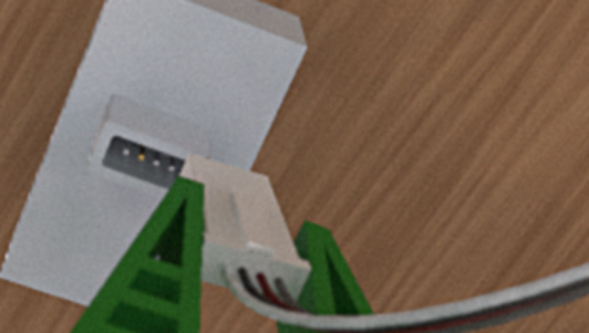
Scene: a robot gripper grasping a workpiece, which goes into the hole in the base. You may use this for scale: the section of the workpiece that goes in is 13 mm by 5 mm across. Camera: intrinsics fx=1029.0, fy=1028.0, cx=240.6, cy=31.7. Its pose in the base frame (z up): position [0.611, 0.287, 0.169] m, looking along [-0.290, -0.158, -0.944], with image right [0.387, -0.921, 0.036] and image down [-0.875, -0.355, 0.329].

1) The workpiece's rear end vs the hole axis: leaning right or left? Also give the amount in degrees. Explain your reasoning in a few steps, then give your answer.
Leading end at [223, 178]
20 mm back along its center line: [242, 245]
If it were straight, that would be at [225, 248]
The difference has a component of 16.5 px right
At about 7.53 px/mm, that's 16.5 / 7.53 = 2.2 mm
Its rear end leans asin(2.2 / 20) = 6° that way, so its leading end points left
Answer: Right, 6°
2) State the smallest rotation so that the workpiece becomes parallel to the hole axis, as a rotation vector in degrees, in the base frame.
[-5, -3, 0]
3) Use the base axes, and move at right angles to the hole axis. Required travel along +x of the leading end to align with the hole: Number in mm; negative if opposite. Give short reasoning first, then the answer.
Move right ≈ -11.4 mm, along [0.34, -0.94, 0.00]
Move to the far side ≈ -0.3 mm, along [-0.94, -0.34, 0.00]
x: -11.4 × 0.34 + -0.3 × -0.94 = -3.6 mm
Answer: -3.6
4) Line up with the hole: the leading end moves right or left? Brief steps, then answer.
Leading end at [223, 178], hole at [148, 164]
Gap along the axis ≈ 3.2 mm
Pushed straight in, it lands at [222, 168]
Its miss has a component of 74.1 px right
Scale that way ≈ 6.51 px/mm
Offset = 74.1 / 6.51 = 11.4 mm
Answer: Left
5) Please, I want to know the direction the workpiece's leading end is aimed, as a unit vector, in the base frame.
[-0.06, 0.09, -0.99]
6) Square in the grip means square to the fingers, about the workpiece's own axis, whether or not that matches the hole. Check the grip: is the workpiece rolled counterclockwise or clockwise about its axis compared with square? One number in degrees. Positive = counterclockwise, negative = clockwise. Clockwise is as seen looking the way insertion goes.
1
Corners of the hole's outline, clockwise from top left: [113, 133], [197, 164], [183, 195], [100, 165]
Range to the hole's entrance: 16.0 cm
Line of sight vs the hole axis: 27°
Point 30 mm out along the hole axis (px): [136, 272]
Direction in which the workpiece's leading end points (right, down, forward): [-0.15, -0.31, 0.94]
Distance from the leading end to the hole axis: 11.4 mm
